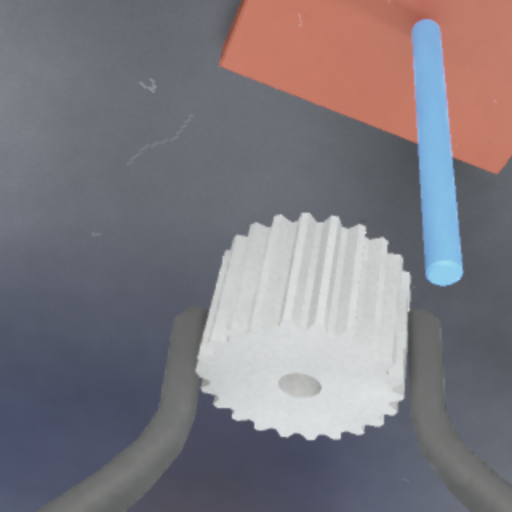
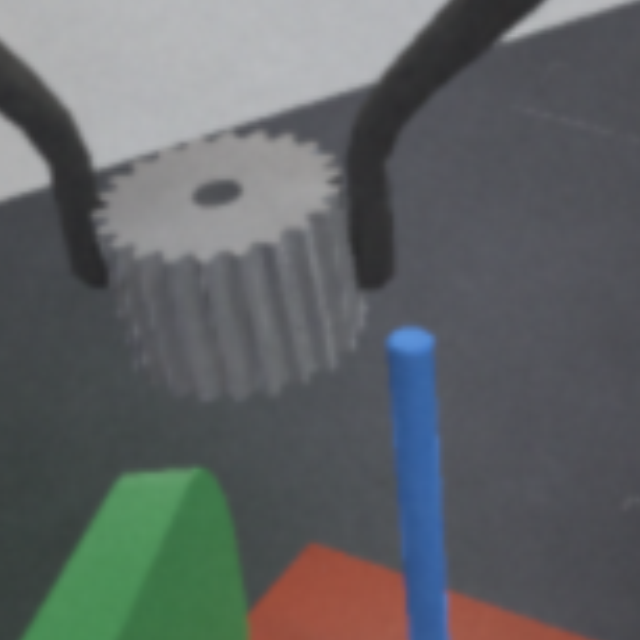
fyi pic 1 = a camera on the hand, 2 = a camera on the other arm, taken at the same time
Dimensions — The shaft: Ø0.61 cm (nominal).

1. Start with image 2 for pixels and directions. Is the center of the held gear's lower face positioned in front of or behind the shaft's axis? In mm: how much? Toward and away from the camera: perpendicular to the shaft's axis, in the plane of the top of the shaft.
behind, 3.2 mm

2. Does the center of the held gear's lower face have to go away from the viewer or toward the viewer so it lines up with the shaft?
toward

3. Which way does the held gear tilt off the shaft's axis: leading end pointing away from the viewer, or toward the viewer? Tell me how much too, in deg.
toward, 1°

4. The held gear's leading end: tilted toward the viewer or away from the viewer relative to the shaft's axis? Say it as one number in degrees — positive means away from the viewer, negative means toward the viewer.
-1

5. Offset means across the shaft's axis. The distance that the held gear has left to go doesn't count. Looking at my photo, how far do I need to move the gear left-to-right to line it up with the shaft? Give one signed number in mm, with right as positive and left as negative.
+20.6 mm

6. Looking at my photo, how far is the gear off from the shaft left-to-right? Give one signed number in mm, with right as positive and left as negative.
-20.6 mm

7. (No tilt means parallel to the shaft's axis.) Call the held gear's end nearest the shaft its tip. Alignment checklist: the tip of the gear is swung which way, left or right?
right
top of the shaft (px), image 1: [444, 275]
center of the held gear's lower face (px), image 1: [316, 281]
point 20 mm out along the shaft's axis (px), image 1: [451, 376]
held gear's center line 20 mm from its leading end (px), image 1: [300, 383]
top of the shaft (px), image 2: [409, 339]
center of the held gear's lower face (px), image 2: [249, 330]
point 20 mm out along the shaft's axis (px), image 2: [401, 205]
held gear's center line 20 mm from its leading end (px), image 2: [217, 196]
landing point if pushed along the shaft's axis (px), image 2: [250, 339]
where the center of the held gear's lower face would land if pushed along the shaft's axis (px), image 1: [316, 275]

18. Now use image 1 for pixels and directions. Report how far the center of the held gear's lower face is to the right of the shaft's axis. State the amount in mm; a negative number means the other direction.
-20.9

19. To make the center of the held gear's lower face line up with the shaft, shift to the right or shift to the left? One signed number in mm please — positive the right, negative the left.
20.9
